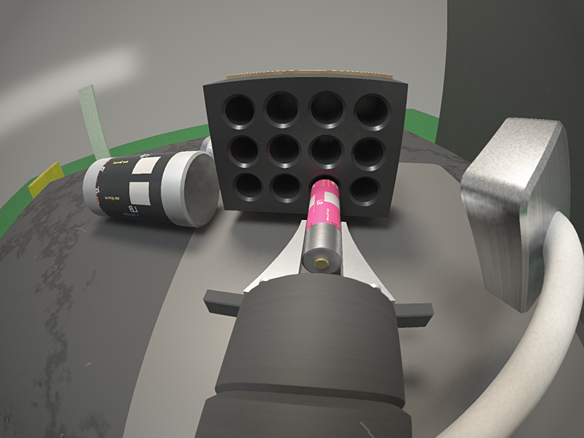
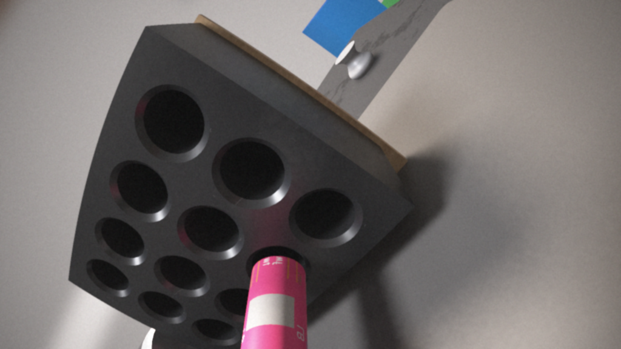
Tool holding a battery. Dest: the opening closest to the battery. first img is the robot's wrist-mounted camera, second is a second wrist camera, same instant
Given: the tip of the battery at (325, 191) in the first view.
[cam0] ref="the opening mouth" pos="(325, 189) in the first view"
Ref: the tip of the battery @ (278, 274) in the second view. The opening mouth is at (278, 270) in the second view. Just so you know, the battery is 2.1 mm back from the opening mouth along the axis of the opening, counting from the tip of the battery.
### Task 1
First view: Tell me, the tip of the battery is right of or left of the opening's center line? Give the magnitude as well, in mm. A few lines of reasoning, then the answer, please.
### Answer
Leading end at (325, 191), opening at (325, 189)
Gap along the axis ≈ 2.1 mm
Pushed straight in, it lands at (325, 190)
Its miss has a component of 0.1 px right
Scale that way ≈ 1.49 px/mm
Offset = 0.1 / 1.49 = 0.1 mm
So: Right, 0.1 mm

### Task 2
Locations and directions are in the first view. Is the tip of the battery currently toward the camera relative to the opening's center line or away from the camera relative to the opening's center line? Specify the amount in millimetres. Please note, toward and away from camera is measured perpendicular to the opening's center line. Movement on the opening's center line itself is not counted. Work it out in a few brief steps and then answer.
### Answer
The first view: leading end at (325, 191), opening at (325, 189)
The second view: leading end at (278, 274), opening at (278, 270)
Let g be the gap along the axis, d the offset away from the first view's camera, and s the offset to the right in the first view
s ≈ 0.1 mm
In the first view it looks 1.2 mm out along the axis: 0.48 g + 0.88 d = 1.2
In the second view it looks 1.5 mm out along the axis: 0.72 g + 0.35 d - 0.6 s = 1.5
Solving: g = 2.0 mm, d = 0.2 mm
So: Away, 0.2 mm

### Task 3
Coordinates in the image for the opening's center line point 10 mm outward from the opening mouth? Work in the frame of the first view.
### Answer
(324, 197)

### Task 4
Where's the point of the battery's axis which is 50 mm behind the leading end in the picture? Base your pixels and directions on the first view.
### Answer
(322, 241)

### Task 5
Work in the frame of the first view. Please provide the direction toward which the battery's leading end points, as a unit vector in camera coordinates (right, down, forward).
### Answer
[0.13, -0.58, 0.80]

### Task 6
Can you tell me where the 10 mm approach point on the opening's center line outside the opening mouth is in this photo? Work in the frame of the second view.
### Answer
(277, 291)

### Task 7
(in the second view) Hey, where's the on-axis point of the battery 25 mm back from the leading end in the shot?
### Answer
(275, 335)

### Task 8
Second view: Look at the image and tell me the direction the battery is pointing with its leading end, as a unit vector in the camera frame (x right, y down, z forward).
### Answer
[-0.03, -0.47, 0.88]

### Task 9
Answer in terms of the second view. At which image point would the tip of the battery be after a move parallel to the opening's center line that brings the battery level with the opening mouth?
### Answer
(279, 270)
